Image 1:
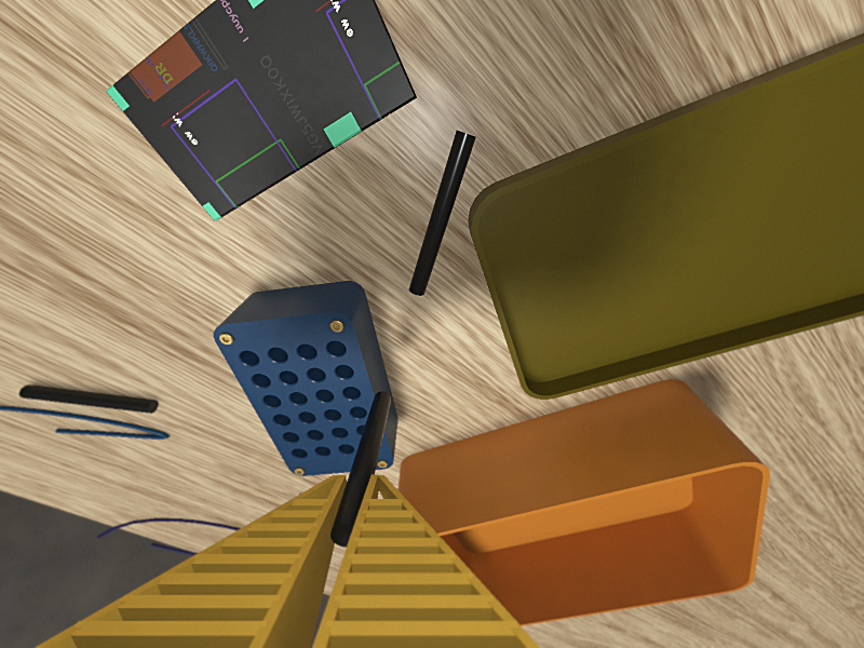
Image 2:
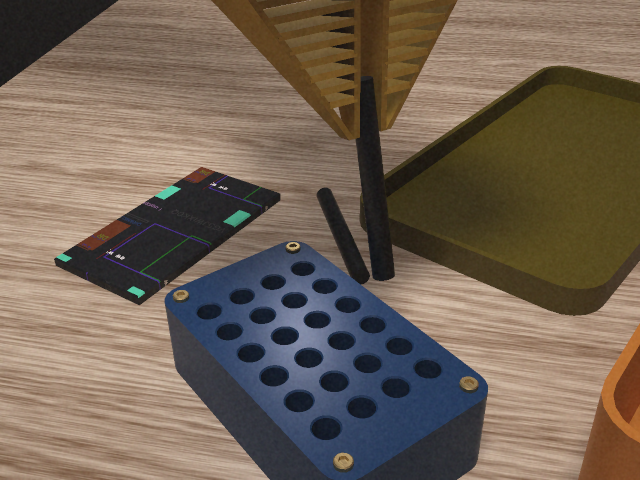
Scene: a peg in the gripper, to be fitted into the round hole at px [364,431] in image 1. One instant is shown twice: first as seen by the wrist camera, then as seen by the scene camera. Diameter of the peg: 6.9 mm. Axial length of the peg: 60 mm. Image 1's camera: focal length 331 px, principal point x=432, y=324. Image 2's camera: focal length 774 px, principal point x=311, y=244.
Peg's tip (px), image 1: x=382, y=398
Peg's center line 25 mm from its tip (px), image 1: x=371, y=438
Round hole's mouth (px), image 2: x=399, y=345
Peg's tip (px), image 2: x=383, y=275
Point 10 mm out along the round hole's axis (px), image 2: x=401, y=317
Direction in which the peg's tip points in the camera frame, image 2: [0.14, 0.91, 0.38]
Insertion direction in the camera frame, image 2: [0.02, 0.82, 0.57]
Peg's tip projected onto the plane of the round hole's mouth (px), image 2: x=383, y=287
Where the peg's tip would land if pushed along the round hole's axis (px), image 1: x=383, y=391
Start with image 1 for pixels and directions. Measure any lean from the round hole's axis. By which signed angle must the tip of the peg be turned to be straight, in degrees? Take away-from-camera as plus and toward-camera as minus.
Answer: -13°
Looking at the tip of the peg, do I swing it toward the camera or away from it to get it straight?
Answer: Toward
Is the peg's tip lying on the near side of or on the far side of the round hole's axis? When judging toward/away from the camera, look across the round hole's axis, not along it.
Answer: Near side
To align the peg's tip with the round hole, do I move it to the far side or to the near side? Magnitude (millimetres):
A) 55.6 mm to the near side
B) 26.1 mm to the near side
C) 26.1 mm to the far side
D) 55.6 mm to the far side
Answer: C
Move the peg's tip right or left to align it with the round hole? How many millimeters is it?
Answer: 4.9 mm left
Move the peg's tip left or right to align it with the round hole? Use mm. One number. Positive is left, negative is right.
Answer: 4.9
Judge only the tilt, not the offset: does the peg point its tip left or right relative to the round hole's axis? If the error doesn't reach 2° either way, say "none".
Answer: Right
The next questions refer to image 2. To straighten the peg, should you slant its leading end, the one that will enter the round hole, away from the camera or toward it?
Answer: away
